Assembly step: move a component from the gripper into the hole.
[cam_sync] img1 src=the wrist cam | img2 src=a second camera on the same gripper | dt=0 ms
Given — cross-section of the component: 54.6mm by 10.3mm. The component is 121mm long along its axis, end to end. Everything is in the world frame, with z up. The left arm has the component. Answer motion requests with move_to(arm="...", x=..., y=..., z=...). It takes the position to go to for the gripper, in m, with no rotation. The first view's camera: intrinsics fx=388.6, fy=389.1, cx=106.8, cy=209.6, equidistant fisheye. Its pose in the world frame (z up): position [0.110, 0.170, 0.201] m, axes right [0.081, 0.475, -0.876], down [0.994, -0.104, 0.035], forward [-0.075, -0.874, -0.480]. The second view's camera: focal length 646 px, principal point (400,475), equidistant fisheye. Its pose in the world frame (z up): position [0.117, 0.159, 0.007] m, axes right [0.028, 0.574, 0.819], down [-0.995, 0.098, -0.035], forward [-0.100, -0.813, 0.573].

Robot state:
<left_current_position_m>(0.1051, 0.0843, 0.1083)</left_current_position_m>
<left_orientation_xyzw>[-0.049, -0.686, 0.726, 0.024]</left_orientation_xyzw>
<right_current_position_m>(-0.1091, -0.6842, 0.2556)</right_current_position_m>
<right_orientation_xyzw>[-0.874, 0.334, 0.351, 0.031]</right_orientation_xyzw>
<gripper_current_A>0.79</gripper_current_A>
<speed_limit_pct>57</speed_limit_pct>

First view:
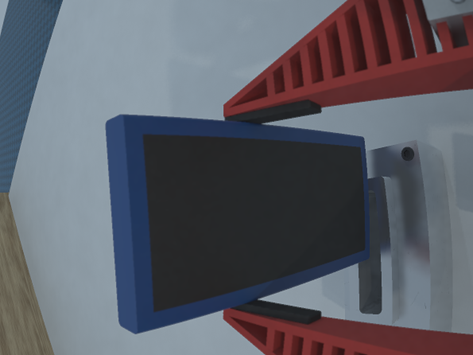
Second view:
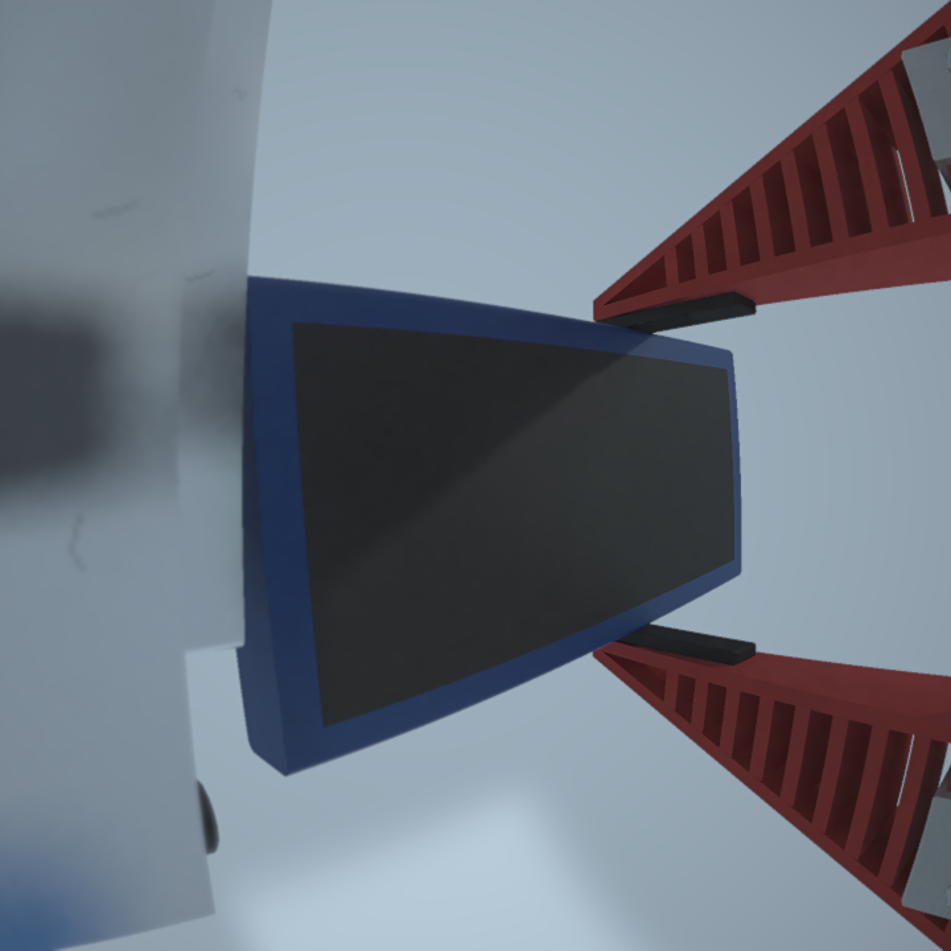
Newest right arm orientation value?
[-0.874, 0.334, 0.351, 0.031]
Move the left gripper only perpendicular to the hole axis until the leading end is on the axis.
move_to(arm="left", x=0.1304, y=0.0849, z=0.1083)
